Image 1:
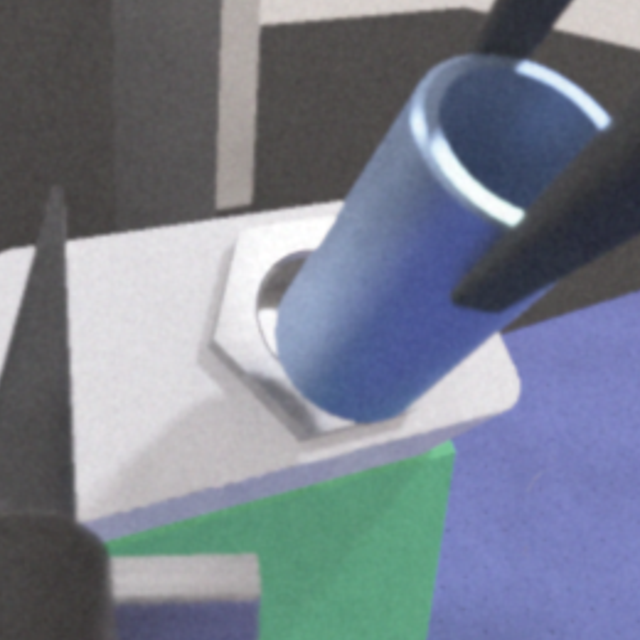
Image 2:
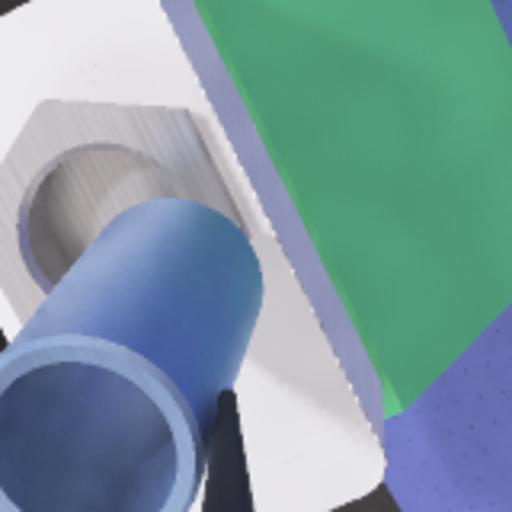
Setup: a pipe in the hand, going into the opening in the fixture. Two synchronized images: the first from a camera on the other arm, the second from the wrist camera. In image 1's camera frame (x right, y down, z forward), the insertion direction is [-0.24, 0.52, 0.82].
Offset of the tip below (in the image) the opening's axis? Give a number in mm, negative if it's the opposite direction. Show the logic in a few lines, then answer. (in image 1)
Tip at (351, 343), opening at (327, 316)
Gap along the axis ≈ 28.3 mm
Pushed straight in, it lands at (307, 382)
Its miss has a component of 68.9 px down in the image
Scale that way ≈ 3.75 px/mm
Offset = 68.9 / 3.75 = 18.4 mm
Final answer: 18.4
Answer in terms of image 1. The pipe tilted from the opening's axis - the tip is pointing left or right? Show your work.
Tip at (351, 343)
50 mm back along its center line: (451, 228)
If it were straight, that would be at (462, 243)
The difference has a component of 9.0 px left
At about 5.21 px/mm, that's 9.0 / 5.21 = 1.7 mm
Its rear end leans asin(1.7 / 50) = 2° that way, so its tip points right
Final answer: Right
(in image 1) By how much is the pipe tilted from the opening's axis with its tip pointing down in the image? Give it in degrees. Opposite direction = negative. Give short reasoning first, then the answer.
Tip at (351, 343)
50 mm back along its center line: (451, 228)
If it were straight, that would be at (462, 243)
The difference has a component of 14.6 px up in the image
At about 5.15 px/mm, that's 14.6 / 5.15 = 2.8 mm
Its rear end leans asin(2.8 / 50) = 3° that way, so its tip points down in the image
Final answer: 3
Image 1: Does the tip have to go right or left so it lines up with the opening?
Right
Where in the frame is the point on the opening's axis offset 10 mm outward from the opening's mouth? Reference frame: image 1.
(342, 301)
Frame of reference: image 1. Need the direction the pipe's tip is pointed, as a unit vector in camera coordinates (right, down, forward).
[-0.21, 0.57, 0.79]
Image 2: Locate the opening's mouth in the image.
(104, 232)
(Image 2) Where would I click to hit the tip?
(173, 285)
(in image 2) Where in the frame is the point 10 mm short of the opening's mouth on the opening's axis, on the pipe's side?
(95, 243)
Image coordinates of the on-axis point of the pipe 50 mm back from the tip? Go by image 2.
(119, 383)
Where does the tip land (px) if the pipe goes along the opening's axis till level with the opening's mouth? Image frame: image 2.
(190, 249)
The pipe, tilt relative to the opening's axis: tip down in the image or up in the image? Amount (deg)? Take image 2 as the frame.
Up, 2°
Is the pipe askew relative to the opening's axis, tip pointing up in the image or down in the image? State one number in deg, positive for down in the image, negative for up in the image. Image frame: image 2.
-2
